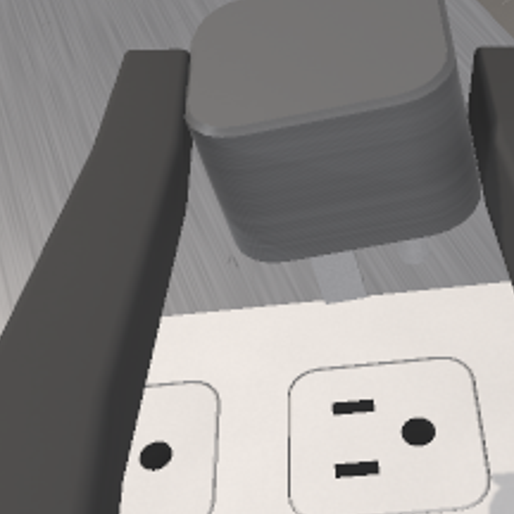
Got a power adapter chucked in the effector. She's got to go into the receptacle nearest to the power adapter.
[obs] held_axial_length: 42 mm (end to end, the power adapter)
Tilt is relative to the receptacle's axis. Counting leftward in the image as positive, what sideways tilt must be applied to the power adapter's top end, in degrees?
-6°
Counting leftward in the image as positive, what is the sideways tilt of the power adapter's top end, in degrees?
6°
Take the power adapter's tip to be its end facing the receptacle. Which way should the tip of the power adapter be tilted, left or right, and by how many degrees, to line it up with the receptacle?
Left, 6 degrees
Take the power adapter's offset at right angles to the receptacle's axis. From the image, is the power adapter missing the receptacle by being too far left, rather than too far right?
No
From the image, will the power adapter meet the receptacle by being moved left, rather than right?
Yes
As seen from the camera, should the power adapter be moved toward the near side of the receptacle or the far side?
near
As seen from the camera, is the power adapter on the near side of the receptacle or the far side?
far
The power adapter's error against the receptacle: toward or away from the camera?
Away
